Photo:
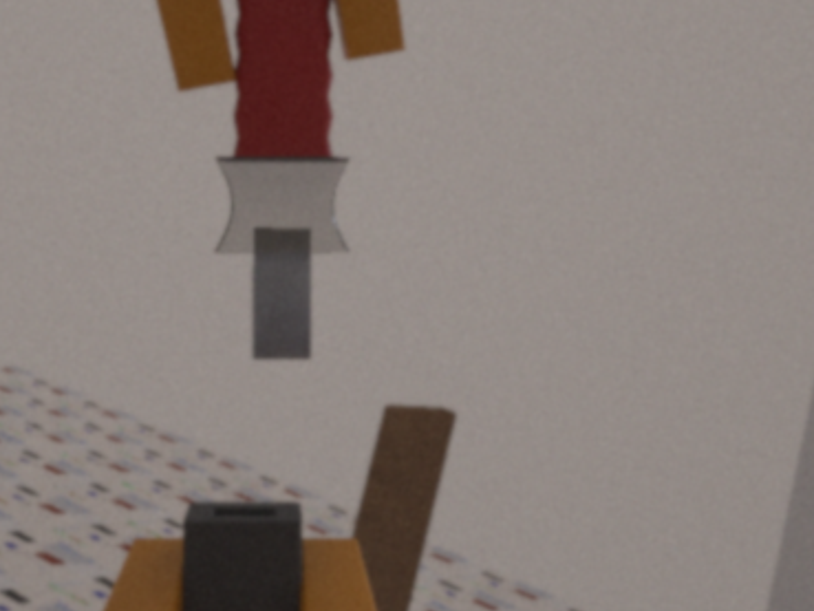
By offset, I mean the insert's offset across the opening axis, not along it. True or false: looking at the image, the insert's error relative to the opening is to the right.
True
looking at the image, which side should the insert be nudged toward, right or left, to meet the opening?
left
